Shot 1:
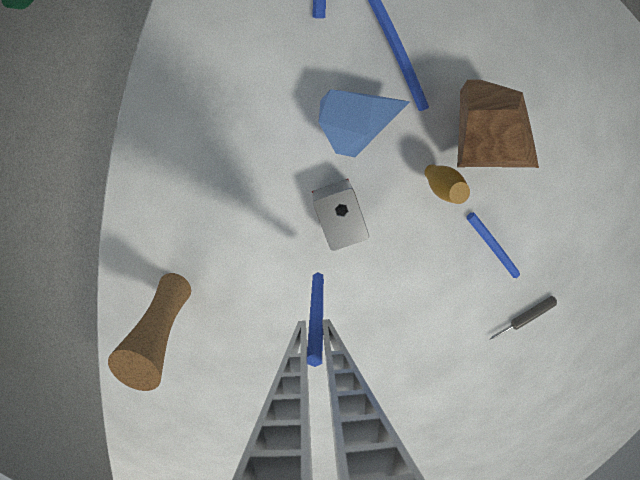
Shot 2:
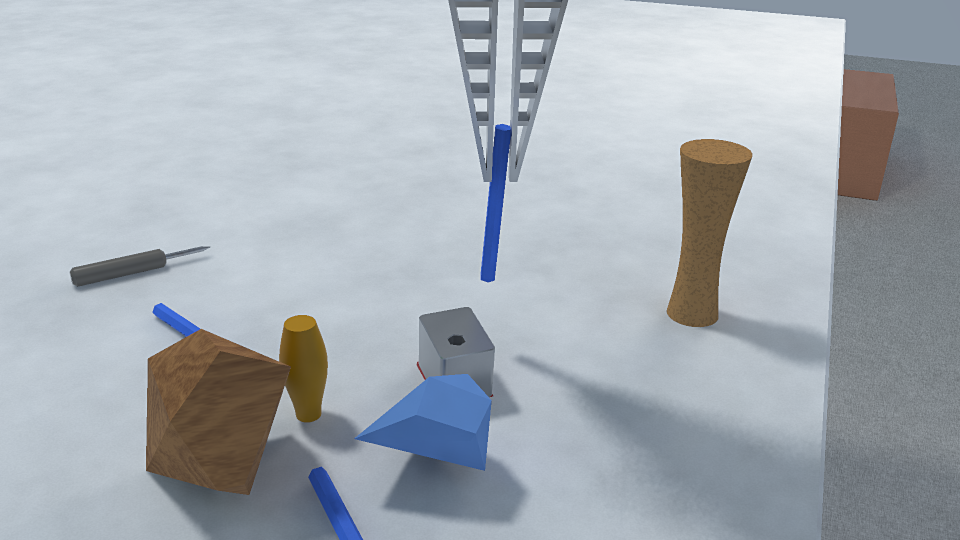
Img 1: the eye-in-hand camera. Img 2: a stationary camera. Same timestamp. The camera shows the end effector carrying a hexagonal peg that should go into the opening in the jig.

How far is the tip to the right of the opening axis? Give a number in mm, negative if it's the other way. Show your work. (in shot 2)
Tip at (487, 278), opening at (456, 339)
Gap along the axis ≈ 6.4 mm
Pushed straight in, it lands at (486, 288)
Its miss has a component of 27.7 px right
Scale that way ≈ 2.09 px/mm
Offset = 27.7 / 2.09 = 13.3 mm
Answer: +13.3
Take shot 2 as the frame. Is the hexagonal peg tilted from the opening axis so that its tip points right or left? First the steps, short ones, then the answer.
Tip at (487, 278)
50 mm back along its center line: (496, 187)
If it were straight, that would be at (492, 188)
The difference has a component of 4.3 px right
At about 2.15 px/mm, that's 4.3 / 2.15 = 2.0 mm
Its tail end leans asin(2.0 / 50) = 2° that way, so its tip points left
Answer: Left
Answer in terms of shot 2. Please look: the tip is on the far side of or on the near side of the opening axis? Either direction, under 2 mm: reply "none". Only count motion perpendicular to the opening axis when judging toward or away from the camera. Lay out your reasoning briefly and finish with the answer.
Shot 2: tip at (487, 278), opening at (456, 339)
Shot 1: tip at (318, 277), opening at (341, 210)
Let g be the gap along the axis, d the offset away from shot 2's camera, and s the offset to the right in shot 2
s ≈ 13.3 mm
In shot 2 it looks 30.9 mm out along the axis: 0.8 g + 0.61 d - 0.01 s = 30.9
In shot 1 it looks 36.5 mm out along the axis: 0.28 g + 0.91 d - 0.31 s = 36.5
Solving: g = 6.2 mm, d = 42.7 mm
Answer: Far side
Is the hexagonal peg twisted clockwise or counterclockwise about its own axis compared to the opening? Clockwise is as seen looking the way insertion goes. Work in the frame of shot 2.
Clockwise
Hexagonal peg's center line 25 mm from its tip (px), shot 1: (317, 297)
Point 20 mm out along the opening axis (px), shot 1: (344, 220)
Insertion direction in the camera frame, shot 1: [-0.03, -0.36, 0.93]
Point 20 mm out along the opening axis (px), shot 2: (457, 304)
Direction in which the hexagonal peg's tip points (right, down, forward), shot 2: [-0.08, 0.85, 0.53]
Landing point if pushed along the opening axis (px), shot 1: (318, 273)
